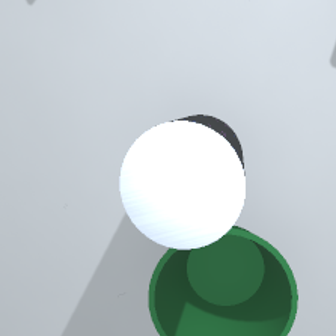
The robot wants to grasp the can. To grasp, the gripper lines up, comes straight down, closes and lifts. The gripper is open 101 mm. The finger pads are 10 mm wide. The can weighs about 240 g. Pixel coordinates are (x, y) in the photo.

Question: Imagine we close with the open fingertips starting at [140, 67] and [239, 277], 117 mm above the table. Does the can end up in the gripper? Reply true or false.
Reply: true
